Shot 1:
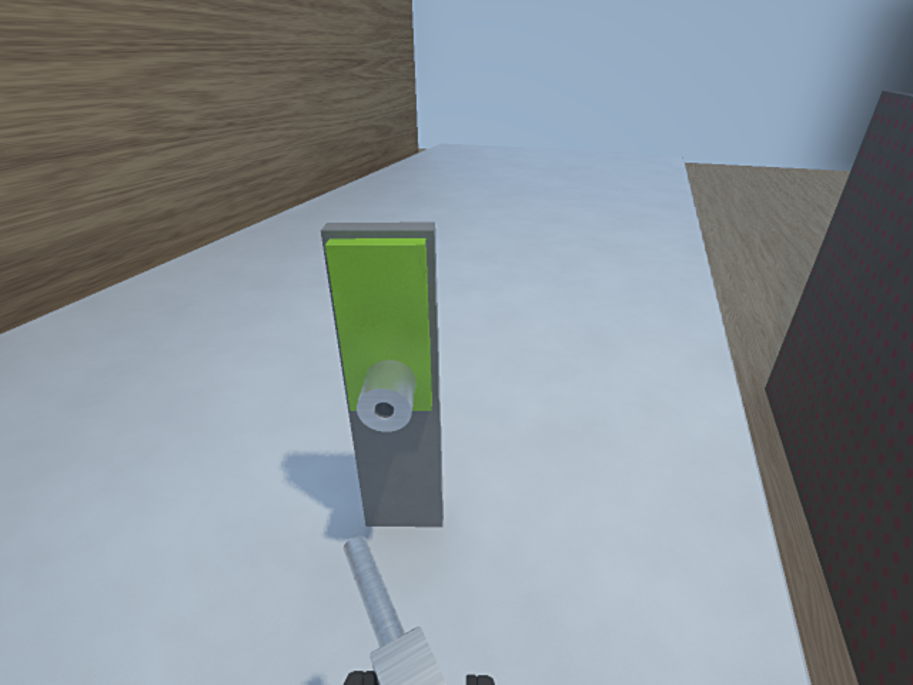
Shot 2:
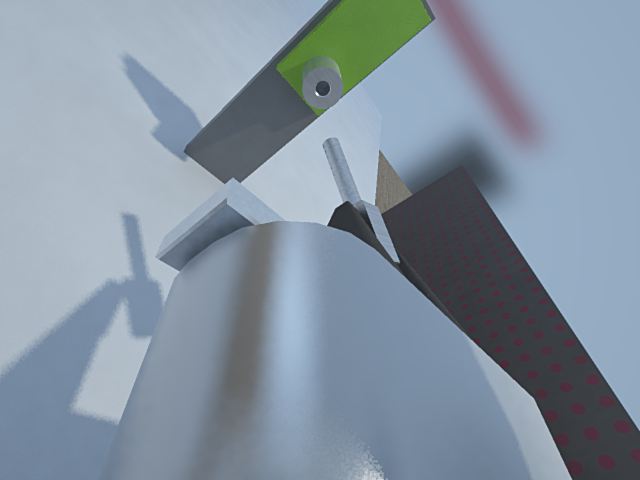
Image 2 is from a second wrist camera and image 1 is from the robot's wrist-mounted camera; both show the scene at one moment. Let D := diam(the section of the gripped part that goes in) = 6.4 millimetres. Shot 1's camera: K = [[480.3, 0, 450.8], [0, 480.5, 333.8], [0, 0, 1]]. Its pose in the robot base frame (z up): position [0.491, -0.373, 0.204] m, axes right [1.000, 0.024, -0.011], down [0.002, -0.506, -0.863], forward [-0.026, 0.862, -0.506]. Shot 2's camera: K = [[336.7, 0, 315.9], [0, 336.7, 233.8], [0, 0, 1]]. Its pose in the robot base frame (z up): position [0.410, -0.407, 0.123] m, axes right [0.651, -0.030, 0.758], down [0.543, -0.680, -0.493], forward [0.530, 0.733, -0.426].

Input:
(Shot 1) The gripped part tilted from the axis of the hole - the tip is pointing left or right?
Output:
Left
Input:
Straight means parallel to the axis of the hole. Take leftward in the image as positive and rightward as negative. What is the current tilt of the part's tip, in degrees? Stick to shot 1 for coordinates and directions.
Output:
29.7°
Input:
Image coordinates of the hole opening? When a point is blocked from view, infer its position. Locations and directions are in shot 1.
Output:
[384, 410]
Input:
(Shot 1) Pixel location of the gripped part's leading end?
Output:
[354, 543]
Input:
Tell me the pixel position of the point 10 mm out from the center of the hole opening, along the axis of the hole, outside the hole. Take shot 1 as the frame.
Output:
[380, 429]
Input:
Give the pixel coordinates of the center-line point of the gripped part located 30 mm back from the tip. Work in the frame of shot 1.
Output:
[397, 652]
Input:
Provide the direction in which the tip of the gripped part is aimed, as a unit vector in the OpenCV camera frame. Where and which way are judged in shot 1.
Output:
[-0.47, -0.51, 0.72]
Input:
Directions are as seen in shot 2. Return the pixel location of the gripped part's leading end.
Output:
[330, 142]
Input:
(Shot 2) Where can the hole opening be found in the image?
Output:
[322, 88]
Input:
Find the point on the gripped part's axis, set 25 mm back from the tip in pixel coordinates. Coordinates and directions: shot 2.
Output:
[351, 199]
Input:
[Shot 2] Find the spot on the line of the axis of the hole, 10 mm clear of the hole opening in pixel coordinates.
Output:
[323, 96]
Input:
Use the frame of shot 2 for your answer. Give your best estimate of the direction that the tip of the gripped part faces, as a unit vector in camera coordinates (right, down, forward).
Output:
[-0.28, -0.90, 0.34]
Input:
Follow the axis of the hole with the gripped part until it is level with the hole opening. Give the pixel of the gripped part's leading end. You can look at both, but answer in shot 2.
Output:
[323, 88]
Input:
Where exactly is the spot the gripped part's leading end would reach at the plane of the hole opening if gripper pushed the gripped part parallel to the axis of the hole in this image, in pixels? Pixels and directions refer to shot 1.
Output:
[384, 410]
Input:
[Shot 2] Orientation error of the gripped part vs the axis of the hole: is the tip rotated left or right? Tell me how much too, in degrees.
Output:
Left, 11.3 deg
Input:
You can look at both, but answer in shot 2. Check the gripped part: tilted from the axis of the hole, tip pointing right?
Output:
No
